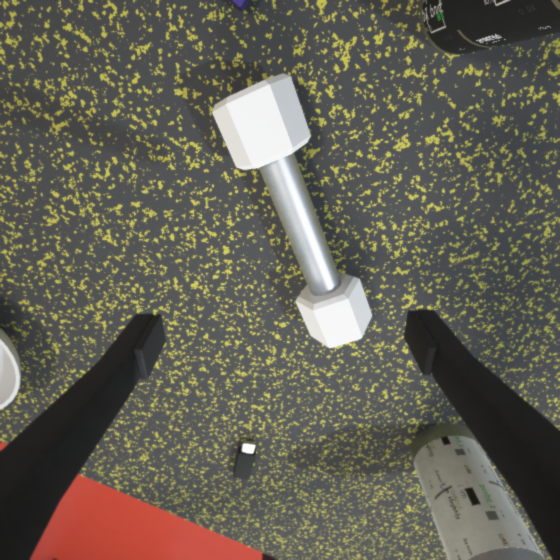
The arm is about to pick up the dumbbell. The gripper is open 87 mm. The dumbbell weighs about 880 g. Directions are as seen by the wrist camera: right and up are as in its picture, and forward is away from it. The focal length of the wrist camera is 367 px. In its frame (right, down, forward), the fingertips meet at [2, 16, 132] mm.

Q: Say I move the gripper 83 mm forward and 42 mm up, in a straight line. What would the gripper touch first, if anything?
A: Nothing

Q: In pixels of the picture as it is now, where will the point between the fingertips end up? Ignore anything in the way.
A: [282, 236]

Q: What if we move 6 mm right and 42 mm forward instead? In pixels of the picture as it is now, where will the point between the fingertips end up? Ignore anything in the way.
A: [294, 314]

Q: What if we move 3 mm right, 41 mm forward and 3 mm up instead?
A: [290, 309]
